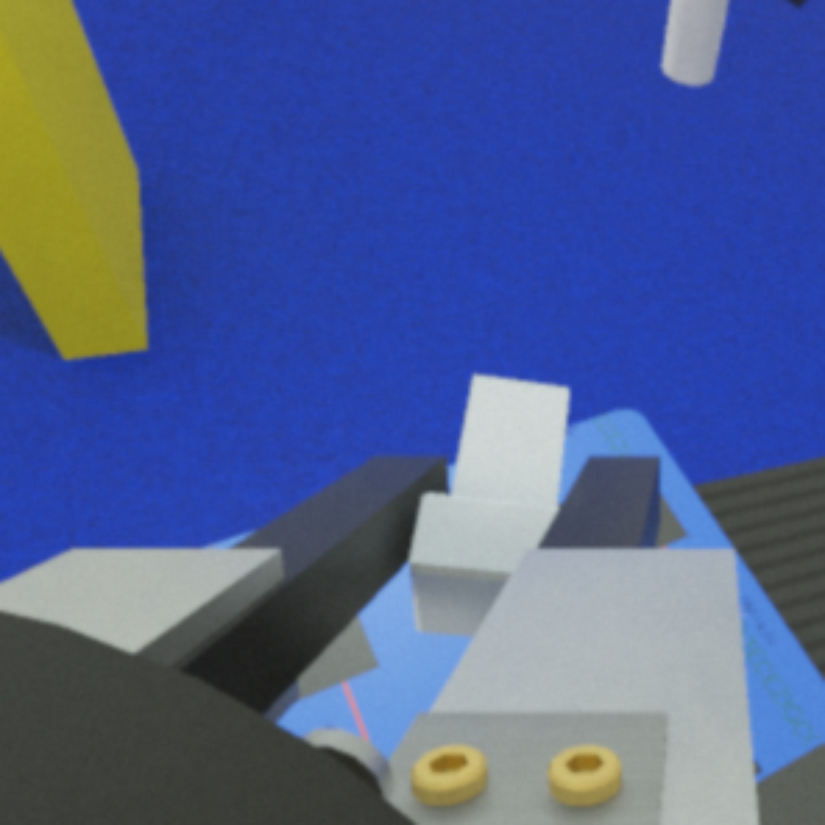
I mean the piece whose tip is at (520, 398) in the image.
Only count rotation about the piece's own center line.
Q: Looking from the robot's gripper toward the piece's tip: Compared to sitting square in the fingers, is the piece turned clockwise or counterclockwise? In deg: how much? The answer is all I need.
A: 13.4° clockwise
